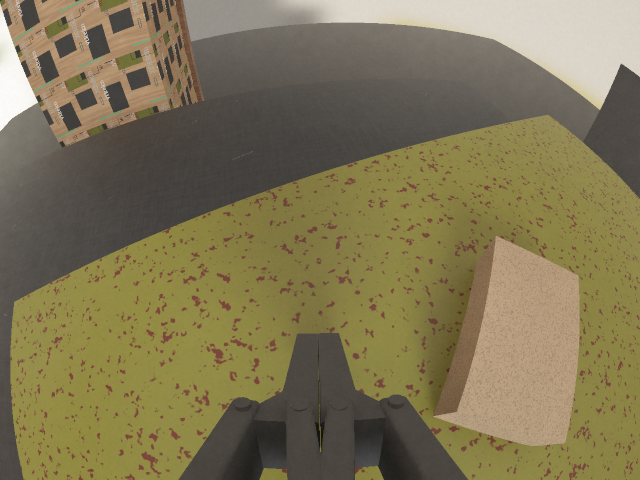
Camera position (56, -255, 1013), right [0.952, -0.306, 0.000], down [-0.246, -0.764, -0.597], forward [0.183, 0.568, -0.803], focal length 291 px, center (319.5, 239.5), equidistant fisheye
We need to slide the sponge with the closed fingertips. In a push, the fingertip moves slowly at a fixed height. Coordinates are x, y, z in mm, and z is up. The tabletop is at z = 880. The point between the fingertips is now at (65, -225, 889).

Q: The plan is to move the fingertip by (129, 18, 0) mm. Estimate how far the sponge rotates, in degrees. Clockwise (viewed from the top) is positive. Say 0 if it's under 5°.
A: 25

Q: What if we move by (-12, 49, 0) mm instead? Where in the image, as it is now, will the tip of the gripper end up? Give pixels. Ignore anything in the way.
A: (266, 268)

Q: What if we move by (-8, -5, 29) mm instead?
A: (300, 354)
